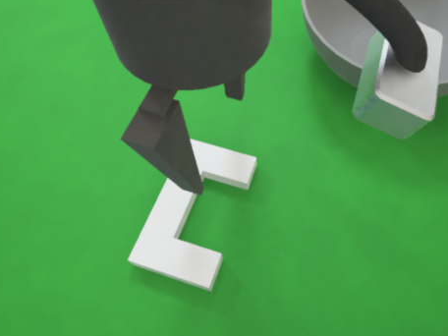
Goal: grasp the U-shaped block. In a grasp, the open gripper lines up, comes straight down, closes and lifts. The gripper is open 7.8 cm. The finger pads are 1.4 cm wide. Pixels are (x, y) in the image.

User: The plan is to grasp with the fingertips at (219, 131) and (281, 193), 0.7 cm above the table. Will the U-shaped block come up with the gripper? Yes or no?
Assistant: No
